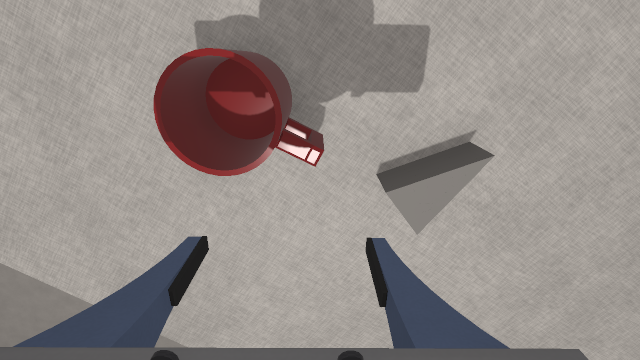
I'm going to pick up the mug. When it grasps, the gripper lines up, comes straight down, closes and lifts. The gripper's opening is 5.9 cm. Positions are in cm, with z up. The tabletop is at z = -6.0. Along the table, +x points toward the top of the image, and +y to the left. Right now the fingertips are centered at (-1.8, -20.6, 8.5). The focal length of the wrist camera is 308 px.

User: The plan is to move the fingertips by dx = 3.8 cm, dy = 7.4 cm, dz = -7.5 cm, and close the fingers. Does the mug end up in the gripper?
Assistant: Yes.

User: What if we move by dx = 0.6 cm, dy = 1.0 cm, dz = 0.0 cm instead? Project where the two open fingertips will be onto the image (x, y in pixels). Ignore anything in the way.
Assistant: (178, 228) and (339, 230)

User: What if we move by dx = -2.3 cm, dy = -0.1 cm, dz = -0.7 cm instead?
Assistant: (223, 278) and (362, 279)
